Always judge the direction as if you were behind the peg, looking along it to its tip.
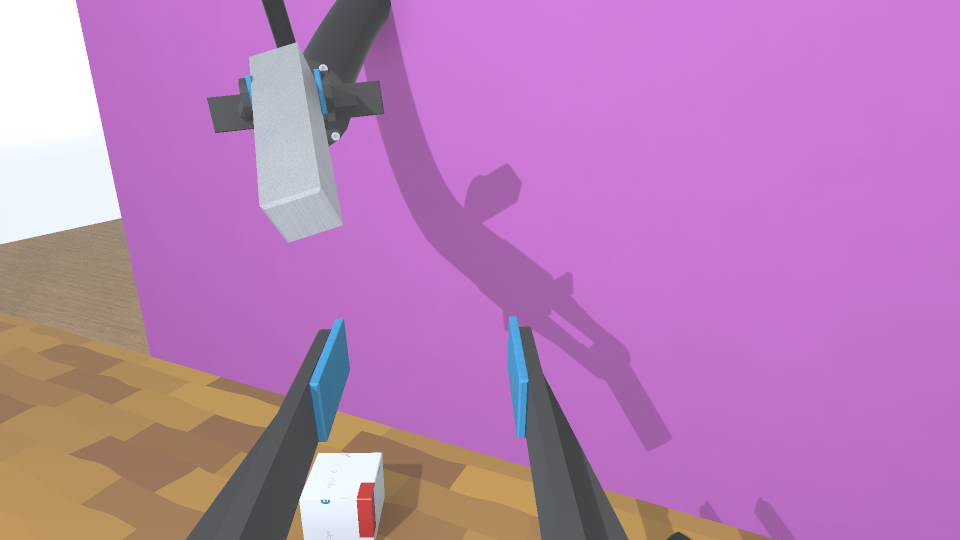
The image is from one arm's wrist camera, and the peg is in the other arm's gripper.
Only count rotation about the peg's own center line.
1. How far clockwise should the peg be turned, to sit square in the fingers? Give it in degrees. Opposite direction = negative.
-13
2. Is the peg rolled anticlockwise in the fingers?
no
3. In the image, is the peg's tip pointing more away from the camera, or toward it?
toward
